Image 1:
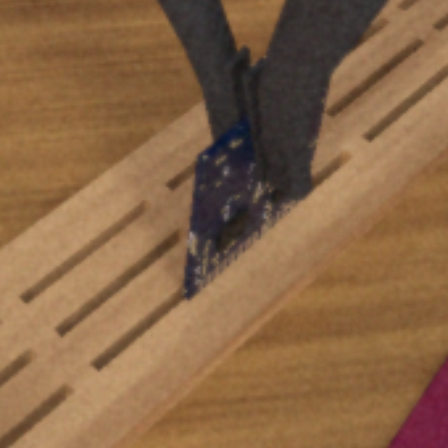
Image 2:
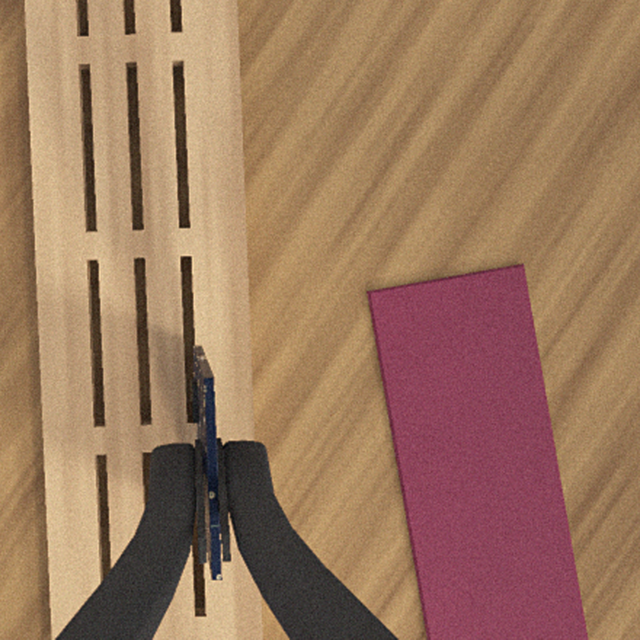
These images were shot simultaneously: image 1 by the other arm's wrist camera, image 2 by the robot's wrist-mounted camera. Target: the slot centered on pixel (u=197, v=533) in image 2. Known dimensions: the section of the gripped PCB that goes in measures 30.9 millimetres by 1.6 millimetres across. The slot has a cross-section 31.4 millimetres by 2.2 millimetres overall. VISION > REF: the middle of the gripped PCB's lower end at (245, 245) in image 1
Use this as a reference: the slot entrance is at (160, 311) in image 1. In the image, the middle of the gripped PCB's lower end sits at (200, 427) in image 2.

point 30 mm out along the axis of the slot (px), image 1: (171, 199)
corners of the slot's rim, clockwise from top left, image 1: (89, 363), (216, 256), (226, 264), (98, 372)
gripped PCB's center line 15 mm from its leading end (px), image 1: (253, 195)
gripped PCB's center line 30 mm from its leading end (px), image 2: (209, 465)
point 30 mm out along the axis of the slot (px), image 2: (198, 578)
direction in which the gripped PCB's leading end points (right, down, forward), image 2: [-0.06, -0.07, 1.00]
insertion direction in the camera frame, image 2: [-0.02, -0.01, 1.00]
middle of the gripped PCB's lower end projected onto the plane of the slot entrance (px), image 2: (200, 426)
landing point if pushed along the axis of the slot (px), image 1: (244, 251)
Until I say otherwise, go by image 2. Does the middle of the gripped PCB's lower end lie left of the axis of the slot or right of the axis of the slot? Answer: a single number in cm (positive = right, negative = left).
0.06
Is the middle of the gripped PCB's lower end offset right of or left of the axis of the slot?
right
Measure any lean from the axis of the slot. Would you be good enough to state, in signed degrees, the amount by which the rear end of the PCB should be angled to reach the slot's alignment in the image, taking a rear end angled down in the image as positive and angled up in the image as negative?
-3°
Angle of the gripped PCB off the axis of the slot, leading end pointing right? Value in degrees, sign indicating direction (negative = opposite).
-2
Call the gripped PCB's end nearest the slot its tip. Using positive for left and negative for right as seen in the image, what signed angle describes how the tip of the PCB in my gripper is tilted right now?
2°
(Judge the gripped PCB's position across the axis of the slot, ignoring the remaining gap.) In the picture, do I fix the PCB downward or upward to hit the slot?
Fix it downward in the picture.
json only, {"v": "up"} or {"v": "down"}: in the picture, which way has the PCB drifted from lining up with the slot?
{"v": "up"}
